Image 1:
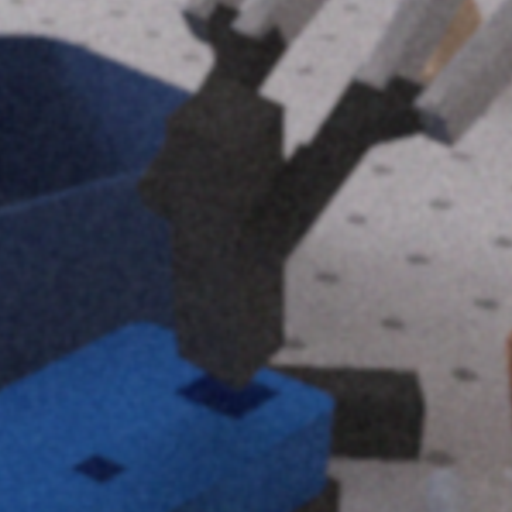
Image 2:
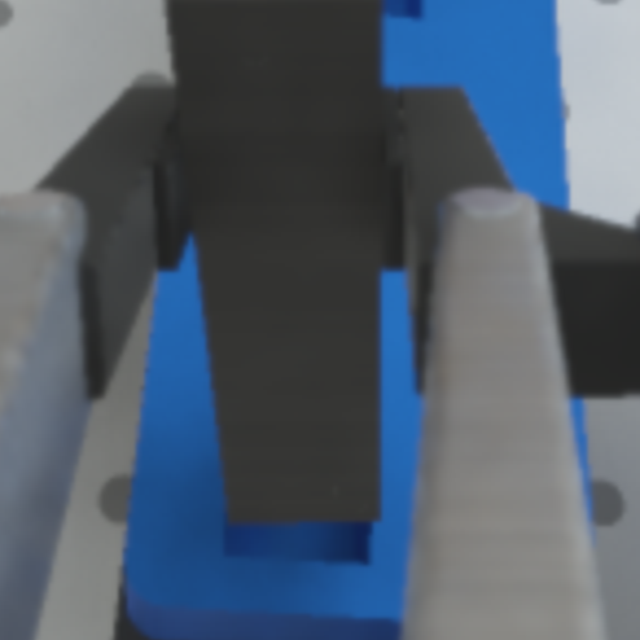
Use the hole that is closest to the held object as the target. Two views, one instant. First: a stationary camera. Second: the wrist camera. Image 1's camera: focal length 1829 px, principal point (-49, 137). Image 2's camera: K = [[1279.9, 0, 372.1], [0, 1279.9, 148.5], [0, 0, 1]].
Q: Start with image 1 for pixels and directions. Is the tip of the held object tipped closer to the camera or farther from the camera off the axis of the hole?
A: Farther
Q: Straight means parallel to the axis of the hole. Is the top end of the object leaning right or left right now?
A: Left
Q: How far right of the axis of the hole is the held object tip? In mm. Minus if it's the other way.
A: 0.3
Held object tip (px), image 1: (231, 351)
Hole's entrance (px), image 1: (227, 392)
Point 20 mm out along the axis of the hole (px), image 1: (232, 317)
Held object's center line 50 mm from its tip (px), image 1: (227, 195)
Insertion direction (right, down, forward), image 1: [0.00, 0.93, 0.36]
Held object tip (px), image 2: (306, 460)
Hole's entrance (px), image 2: (300, 486)
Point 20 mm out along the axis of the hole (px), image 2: (317, 436)
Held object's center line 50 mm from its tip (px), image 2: (290, 151)
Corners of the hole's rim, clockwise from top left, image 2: (234, 412), (373, 422), (370, 564), (222, 556)
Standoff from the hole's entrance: 11.0 mm
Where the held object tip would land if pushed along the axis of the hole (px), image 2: (298, 486)
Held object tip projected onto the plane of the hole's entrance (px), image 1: (228, 392)
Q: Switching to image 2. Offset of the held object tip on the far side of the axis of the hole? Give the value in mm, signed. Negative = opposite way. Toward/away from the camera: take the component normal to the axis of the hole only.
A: -0.1
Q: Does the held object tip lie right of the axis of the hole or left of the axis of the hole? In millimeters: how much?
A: Left, 0.3 mm
